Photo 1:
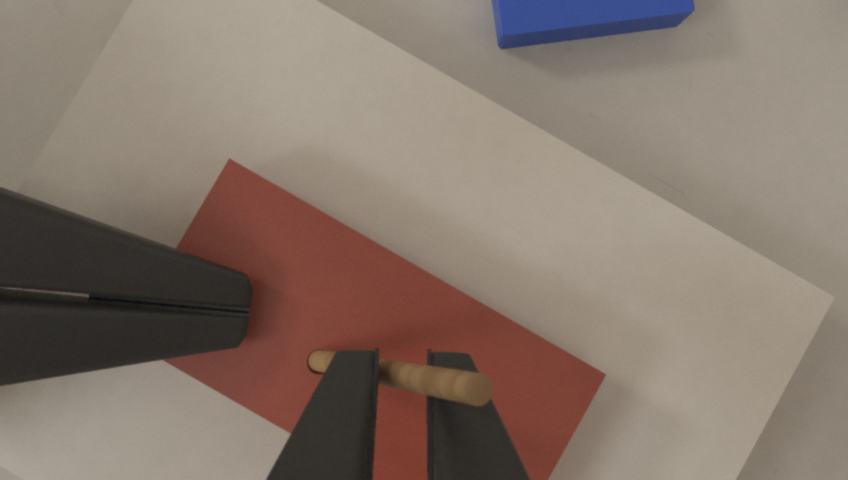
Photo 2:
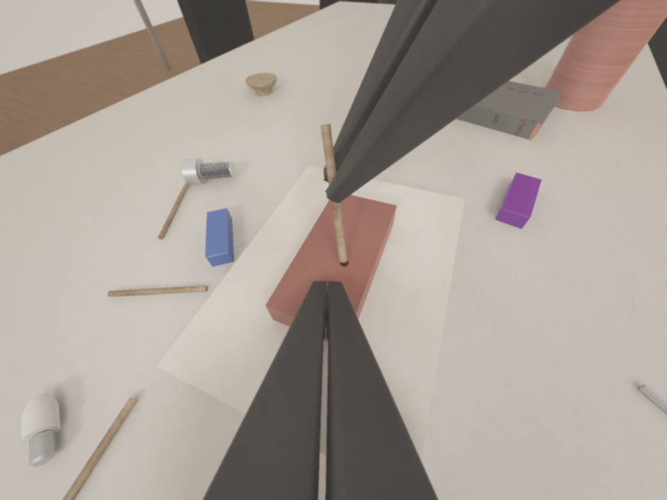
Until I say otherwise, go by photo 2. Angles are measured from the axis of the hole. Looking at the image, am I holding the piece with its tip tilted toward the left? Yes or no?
No

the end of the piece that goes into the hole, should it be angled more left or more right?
left

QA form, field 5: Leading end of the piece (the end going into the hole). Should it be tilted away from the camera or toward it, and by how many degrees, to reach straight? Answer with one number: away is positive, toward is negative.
23.6°

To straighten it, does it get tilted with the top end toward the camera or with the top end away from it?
Top toward

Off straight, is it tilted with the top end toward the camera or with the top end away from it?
Top away
